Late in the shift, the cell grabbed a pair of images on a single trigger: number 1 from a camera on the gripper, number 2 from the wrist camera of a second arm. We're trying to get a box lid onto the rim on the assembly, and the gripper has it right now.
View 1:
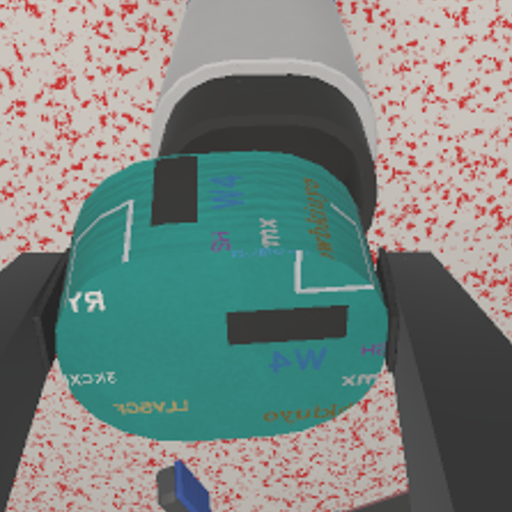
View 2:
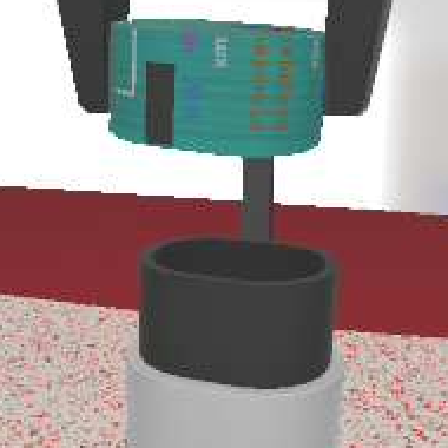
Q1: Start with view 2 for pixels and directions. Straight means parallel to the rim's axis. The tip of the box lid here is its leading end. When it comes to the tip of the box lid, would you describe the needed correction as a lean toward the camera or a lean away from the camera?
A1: Toward
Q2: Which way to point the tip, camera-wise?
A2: Toward the camera.
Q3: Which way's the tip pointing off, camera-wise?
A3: Away from the camera.
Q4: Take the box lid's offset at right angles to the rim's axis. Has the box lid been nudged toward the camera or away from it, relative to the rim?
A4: Away from it
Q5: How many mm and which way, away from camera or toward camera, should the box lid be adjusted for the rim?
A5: 7 mm toward the camera.
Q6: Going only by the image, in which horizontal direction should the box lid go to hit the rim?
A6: Rightward
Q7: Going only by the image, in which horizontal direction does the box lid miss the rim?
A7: Leftward
